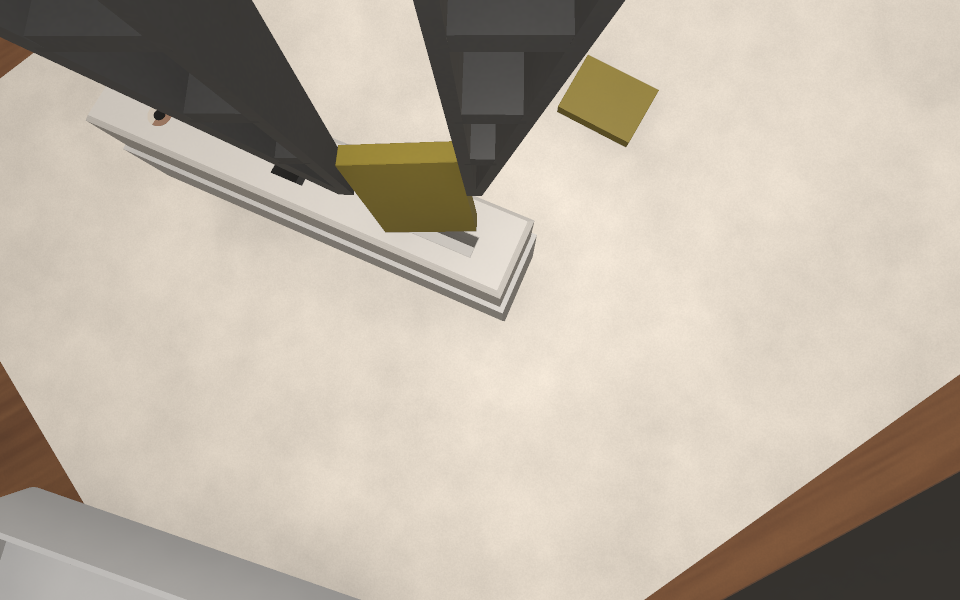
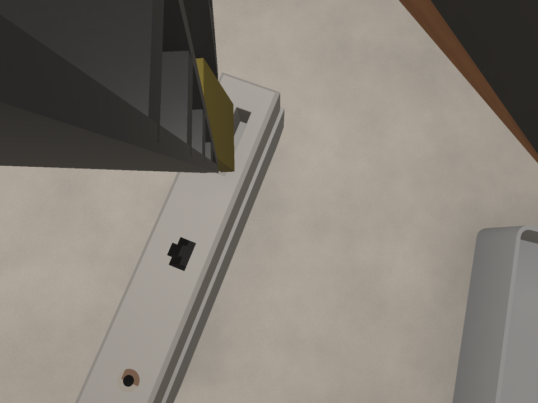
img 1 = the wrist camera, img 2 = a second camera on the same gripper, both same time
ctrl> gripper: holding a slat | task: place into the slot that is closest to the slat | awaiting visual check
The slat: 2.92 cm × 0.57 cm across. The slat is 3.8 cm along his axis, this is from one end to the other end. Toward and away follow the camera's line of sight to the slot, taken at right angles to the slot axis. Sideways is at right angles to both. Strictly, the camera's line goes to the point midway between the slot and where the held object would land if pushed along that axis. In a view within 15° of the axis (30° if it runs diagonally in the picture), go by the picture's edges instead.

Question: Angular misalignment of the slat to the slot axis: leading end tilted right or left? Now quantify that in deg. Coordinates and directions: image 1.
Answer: 0.5° right
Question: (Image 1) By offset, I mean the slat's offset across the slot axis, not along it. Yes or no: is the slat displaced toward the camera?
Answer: No
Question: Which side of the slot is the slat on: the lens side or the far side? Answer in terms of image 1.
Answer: the far side
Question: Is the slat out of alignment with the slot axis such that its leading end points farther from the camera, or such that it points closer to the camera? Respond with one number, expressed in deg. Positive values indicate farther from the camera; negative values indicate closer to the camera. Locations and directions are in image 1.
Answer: -7.8
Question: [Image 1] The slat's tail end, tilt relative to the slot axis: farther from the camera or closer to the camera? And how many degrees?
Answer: 7.8° farther
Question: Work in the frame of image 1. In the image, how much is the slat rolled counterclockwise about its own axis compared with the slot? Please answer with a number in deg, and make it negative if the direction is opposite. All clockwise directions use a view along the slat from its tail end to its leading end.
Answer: +22.7
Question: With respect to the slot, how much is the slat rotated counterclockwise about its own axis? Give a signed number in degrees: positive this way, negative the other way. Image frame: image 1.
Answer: +22.7
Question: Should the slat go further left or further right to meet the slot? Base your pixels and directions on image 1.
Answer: left
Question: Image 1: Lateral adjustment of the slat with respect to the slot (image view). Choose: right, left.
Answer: Left
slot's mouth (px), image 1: (431, 229)
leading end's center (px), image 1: (431, 224)
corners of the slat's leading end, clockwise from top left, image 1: (387, 216), (477, 215), (476, 231), (385, 232)
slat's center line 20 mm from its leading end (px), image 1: (415, 192)
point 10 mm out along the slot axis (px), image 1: (426, 218)
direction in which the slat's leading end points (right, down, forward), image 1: [0.09, 0.28, 0.95]
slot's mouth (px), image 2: (230, 140)
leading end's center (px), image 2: (227, 138)
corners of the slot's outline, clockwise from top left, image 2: (236, 107), (251, 112), (224, 175), (209, 170)
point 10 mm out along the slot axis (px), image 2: (227, 132)
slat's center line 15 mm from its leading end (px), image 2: (217, 126)
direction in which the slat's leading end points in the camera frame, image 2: [0.14, 0.10, 0.99]
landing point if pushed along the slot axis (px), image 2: (228, 140)
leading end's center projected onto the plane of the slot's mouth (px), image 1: (432, 226)
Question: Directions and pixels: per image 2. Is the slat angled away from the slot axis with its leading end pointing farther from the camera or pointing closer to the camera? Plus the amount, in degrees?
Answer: 1.3° farther
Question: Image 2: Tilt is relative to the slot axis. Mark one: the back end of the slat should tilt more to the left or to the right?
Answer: right
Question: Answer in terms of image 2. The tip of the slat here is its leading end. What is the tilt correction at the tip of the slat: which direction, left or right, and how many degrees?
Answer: Left, 7.7°
